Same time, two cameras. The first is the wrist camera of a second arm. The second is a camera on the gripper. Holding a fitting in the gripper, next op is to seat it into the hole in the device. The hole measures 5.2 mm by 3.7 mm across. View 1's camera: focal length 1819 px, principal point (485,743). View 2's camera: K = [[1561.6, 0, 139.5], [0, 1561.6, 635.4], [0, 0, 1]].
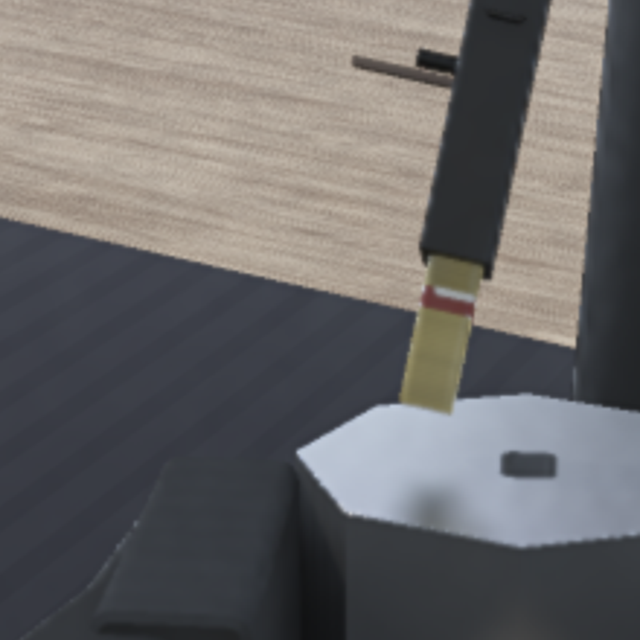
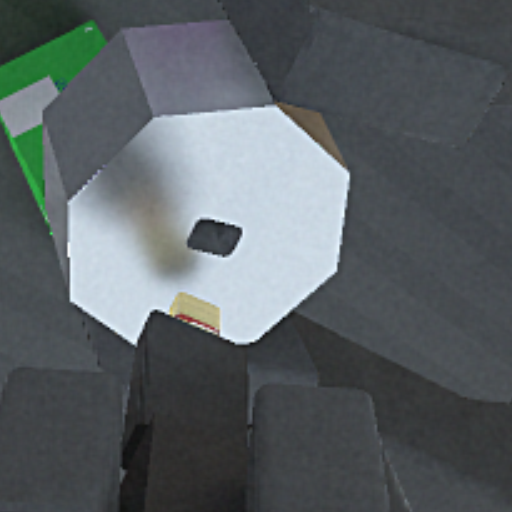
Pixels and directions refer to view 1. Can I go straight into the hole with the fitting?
No. Tilt the fitting's rear end 10° left and 20° to the near side, pivoting on its leading end. Shift the fitting 7 mm right. Then slide it straight in.
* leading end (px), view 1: (425,409)
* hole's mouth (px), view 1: (528,465)
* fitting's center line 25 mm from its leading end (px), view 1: (509,11)
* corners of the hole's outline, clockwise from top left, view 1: (501,450), (557,453), (557,479), (499,477)
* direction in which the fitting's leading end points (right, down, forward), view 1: [-0.21, 0.97, 0.14]
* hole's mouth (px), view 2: (214,237)
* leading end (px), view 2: (194,313)
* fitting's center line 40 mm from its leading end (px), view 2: (181,501)
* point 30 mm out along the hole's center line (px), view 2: (292,441)
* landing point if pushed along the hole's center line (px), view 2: (186,291)
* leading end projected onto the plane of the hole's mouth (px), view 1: (424,460)

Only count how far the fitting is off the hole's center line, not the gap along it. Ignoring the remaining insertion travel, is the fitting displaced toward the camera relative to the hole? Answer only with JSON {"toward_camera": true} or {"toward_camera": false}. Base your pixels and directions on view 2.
{"toward_camera": false}

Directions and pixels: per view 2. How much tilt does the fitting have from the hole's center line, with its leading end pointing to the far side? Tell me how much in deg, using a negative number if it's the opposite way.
+21
